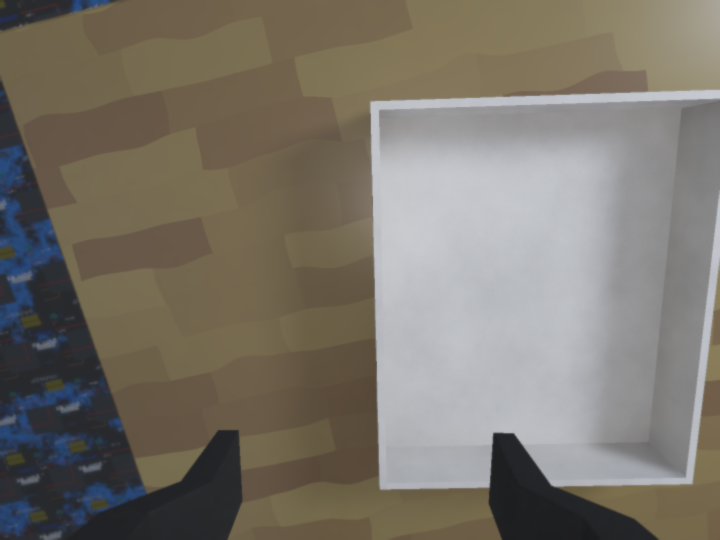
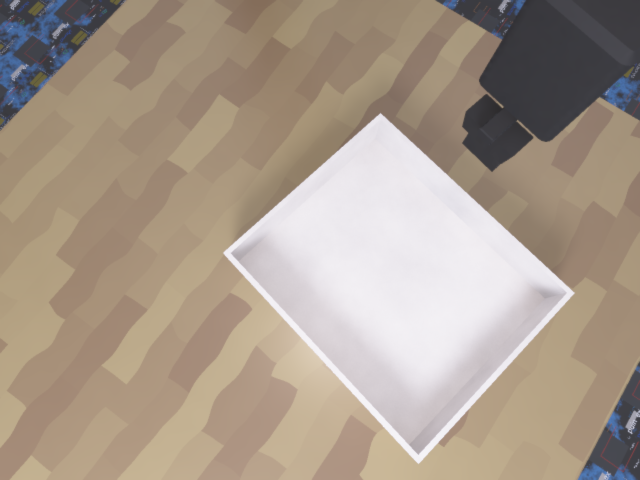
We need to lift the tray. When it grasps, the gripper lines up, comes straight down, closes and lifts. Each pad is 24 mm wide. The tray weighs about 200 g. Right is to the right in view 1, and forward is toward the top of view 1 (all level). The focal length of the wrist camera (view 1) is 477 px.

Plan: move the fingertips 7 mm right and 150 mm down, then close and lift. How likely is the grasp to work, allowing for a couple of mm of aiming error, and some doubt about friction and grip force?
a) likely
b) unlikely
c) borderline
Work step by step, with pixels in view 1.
Open fingertips: (316, 318) and (439, 318)
Their height above the table: 6 mm
Way in: clear.
The fingers overlap it by 33 mm from their tips.
Width at the pads: 4 mm
Once gripped, the pads press on it head-on.
Weight: about 200 g
Center of mass: (526, 294), 88 mm horizontally from the middle of where it's gripped
The pads can hold that.
Answer: a

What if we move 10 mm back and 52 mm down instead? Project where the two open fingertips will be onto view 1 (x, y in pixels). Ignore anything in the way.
(274, 412) and (456, 413)

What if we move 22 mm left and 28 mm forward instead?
(160, 377) and (419, 379)

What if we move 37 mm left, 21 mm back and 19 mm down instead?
(152, 485) and (365, 487)

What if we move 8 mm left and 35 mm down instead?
(244, 409) and (445, 411)
